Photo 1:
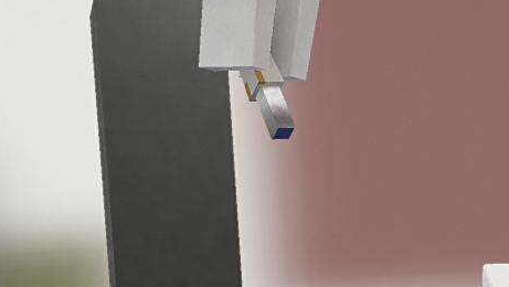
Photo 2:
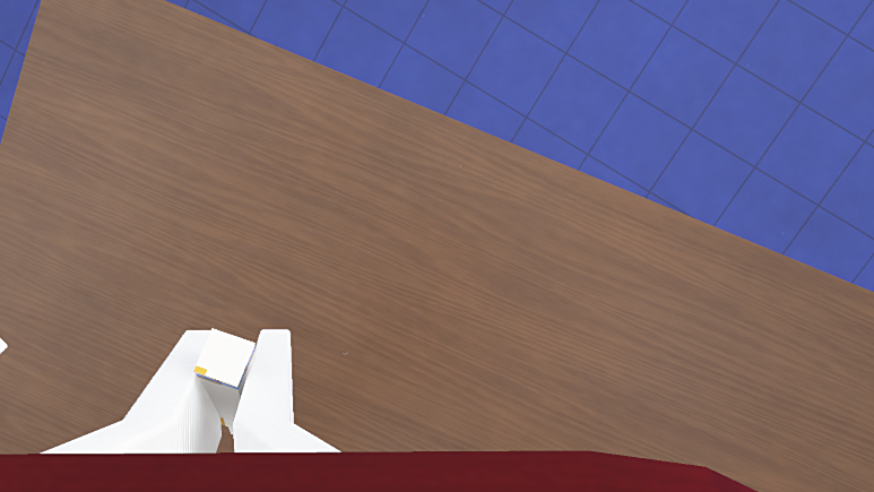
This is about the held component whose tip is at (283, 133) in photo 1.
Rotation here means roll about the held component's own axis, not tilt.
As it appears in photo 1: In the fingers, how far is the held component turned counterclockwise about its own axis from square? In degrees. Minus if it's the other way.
19
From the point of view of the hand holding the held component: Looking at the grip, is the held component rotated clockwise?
Yes
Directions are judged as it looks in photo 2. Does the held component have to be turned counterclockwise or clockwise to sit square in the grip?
Counterclockwise
